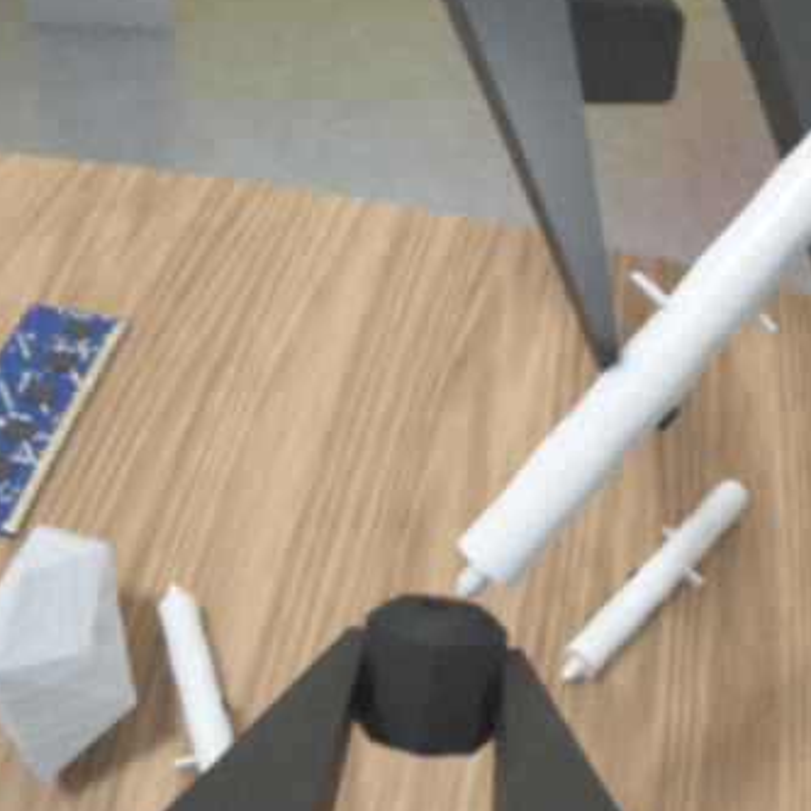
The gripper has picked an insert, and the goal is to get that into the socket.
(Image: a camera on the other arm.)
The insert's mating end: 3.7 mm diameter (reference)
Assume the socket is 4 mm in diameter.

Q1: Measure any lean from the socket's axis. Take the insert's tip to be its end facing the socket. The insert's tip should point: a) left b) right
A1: b
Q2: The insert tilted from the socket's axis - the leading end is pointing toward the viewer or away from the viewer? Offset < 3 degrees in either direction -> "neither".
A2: away
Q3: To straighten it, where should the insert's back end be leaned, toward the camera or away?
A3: It should be leaned away from the camera.
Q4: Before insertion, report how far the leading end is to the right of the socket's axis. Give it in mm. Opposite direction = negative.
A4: 3.5
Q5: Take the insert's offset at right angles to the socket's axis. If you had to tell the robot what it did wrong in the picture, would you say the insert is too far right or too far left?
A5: I'd say it's too far right.
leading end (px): (462, 594)
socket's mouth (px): (434, 606)
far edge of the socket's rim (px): (435, 602)
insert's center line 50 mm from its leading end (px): (706, 310)
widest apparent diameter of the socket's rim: 29 px
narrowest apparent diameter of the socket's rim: 7 px
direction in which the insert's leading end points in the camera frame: [-0.64, 0.75, 0.16]
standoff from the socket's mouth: 2.1 mm
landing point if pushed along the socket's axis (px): (460, 608)
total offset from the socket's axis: 3.5 mm
